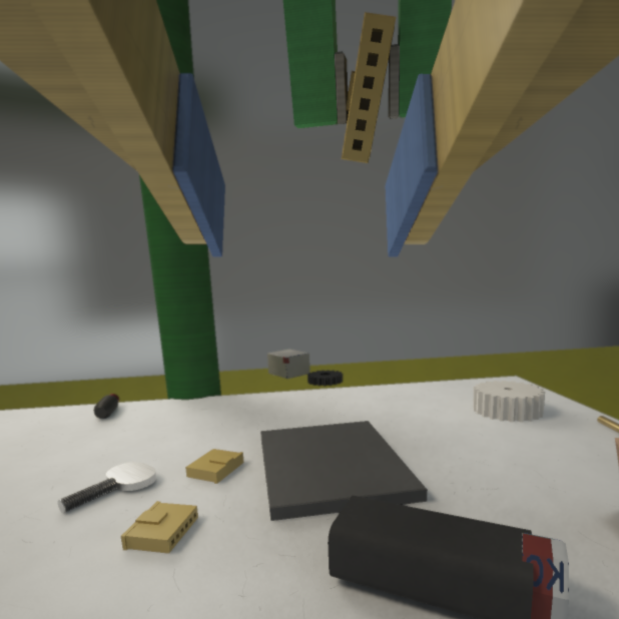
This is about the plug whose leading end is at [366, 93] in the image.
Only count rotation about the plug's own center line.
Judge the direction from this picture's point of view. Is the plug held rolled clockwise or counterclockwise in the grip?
clockwise
